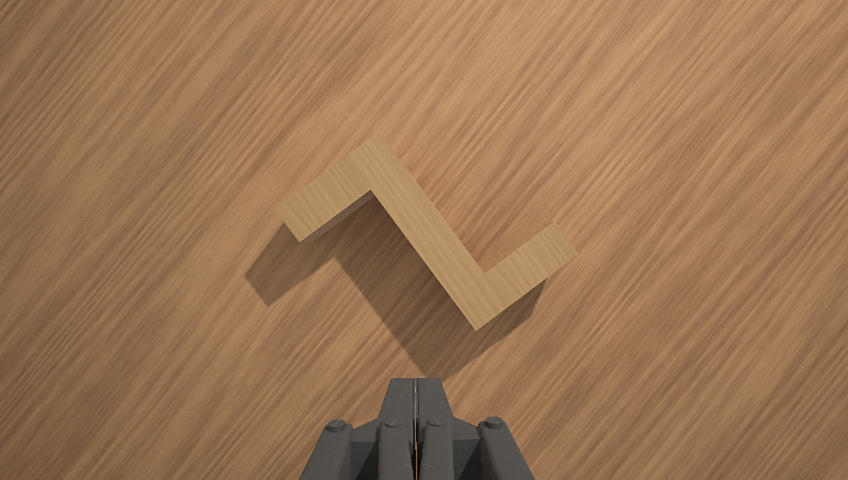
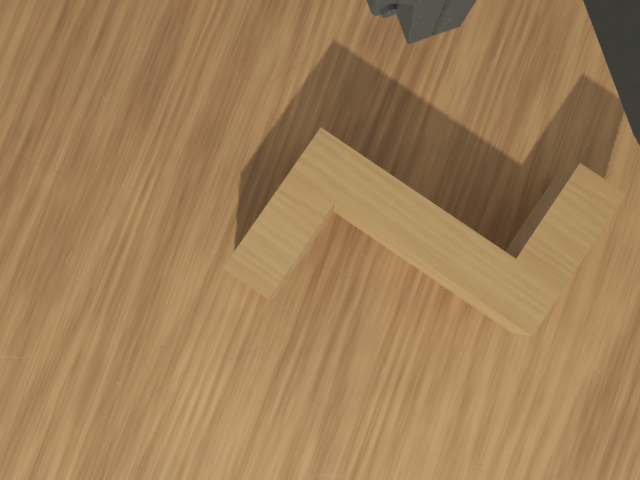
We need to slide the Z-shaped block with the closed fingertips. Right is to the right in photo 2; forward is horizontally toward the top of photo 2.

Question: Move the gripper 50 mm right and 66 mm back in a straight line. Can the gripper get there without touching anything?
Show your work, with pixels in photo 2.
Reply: Path of the gripper's tip: [422, 3] to [583, 207]
Height above the table: 132 mm to 132 mm
Nothing is in the way.
Answer: Yes.
